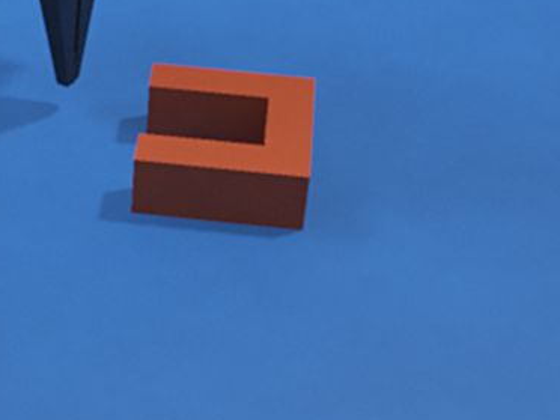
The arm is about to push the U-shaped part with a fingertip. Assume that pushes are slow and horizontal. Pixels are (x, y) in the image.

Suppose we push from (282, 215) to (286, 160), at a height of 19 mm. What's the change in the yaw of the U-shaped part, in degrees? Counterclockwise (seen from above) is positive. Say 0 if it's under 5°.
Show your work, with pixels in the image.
In the image, it goes mostly up.
The center of mass is at (238, 145). Projected to the push's height, it's at (239, 133).
The push's line passes right of the center of mass.
Pushing up, right of the center of mass, turns it counterclockwise.
Answer: 16
